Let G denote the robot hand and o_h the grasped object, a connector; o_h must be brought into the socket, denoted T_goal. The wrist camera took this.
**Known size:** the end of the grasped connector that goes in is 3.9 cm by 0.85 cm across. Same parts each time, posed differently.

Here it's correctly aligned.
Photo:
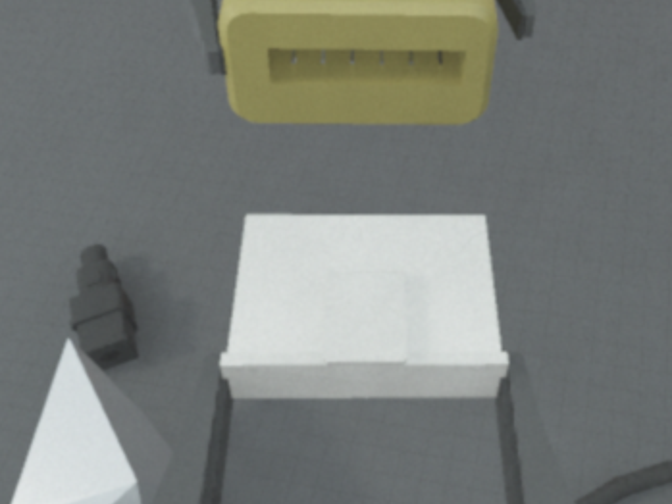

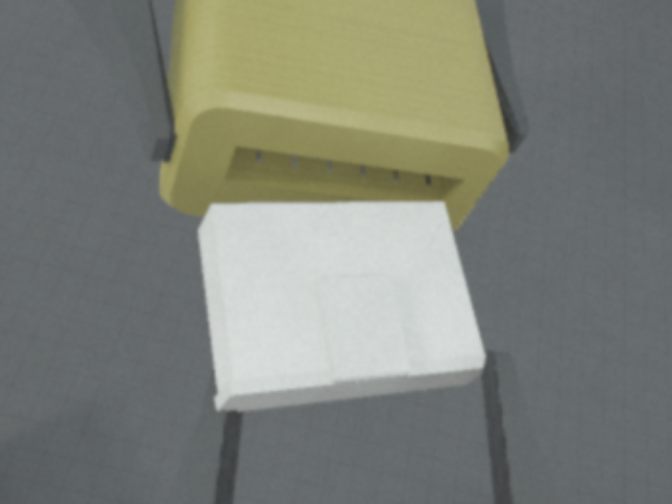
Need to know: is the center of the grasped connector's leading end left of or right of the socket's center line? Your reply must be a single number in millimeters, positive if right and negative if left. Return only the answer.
-3.9

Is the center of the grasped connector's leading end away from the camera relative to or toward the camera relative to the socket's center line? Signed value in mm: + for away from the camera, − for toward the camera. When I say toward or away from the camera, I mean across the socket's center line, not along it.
-1.7

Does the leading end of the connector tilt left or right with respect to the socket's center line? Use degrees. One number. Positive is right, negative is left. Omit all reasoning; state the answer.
-7
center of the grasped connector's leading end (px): (325, 214)
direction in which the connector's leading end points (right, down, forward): [-0.22, -0.86, 0.46]

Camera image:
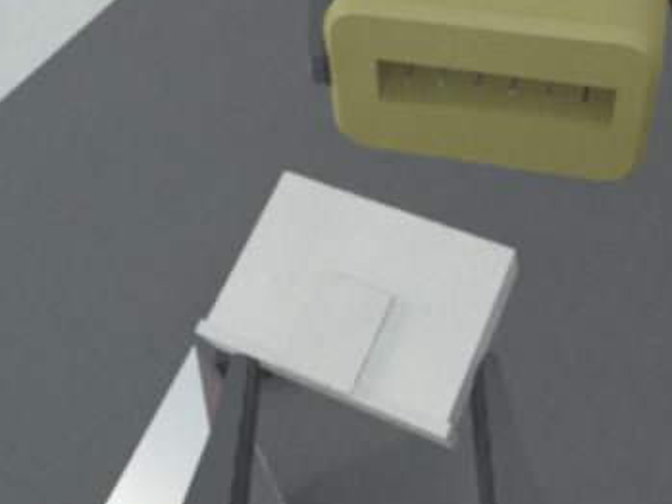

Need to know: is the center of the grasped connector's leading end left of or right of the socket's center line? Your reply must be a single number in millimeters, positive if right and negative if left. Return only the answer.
-7.6

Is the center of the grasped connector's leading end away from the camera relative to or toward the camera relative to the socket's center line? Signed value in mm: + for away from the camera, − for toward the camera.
11.6

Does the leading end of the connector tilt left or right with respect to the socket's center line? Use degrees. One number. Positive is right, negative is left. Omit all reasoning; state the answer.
5
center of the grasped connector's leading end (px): (399, 218)
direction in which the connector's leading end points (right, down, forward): [0.40, -0.84, 0.36]

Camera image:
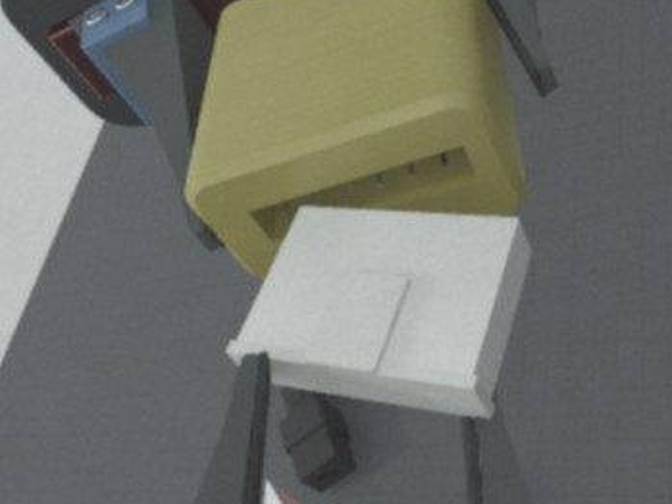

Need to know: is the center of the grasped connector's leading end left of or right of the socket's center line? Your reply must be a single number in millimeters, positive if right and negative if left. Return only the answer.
8.2

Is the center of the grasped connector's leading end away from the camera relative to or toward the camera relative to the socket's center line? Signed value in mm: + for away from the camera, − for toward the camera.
-1.2

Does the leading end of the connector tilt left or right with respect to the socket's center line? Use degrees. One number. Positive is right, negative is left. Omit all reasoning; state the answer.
19
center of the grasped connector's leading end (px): (412, 226)
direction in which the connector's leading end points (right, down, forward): [0.31, -0.75, 0.58]

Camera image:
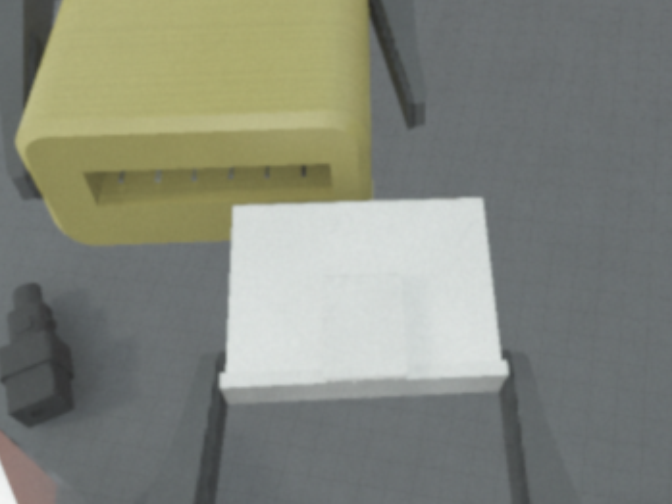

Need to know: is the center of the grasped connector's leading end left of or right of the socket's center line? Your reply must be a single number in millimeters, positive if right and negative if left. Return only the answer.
24.0

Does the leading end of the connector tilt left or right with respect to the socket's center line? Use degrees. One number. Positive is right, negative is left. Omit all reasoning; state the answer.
-3
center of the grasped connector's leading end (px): (358, 212)
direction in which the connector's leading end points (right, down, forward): [-0.06, -0.87, 0.50]

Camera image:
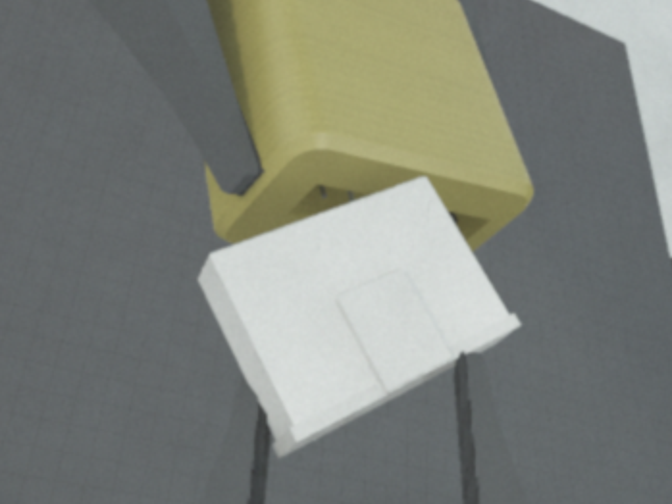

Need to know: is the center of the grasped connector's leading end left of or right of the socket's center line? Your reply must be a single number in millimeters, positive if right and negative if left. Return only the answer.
-12.8

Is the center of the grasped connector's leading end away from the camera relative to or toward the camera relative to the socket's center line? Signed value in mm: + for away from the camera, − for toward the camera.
-16.8

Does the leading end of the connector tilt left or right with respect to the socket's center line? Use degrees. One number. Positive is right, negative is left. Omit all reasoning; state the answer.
-14
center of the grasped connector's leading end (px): (317, 223)
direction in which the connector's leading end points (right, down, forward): [-0.49, -0.82, 0.30]

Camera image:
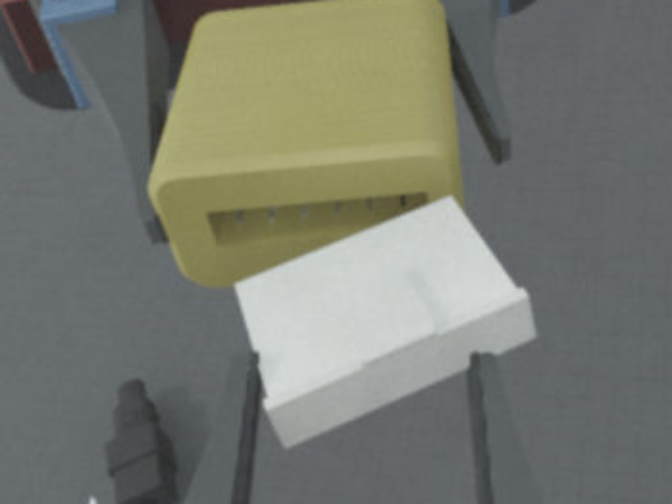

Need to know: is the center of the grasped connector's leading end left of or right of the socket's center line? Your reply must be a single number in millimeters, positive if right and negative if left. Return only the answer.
5.7

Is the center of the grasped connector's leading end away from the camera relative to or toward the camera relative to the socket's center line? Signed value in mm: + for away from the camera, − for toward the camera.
-1.3

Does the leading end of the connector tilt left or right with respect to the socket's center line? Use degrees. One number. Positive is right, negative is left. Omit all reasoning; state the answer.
-18
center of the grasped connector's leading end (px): (350, 256)
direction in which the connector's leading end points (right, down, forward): [-0.34, -0.49, 0.80]

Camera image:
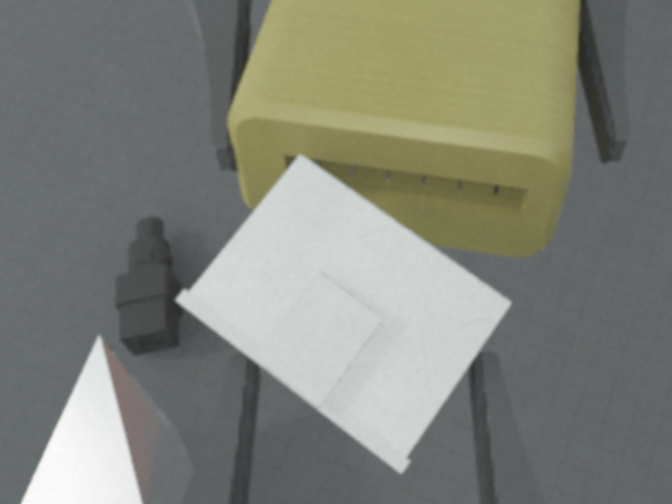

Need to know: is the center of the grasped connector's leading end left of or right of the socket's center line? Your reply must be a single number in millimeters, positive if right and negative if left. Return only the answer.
1.2

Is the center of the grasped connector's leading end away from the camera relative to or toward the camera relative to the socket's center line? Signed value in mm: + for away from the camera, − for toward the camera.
-2.7

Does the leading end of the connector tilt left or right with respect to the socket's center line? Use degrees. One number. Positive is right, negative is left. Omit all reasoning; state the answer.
25
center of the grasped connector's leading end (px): (403, 232)
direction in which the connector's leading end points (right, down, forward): [0.59, -0.77, 0.27]
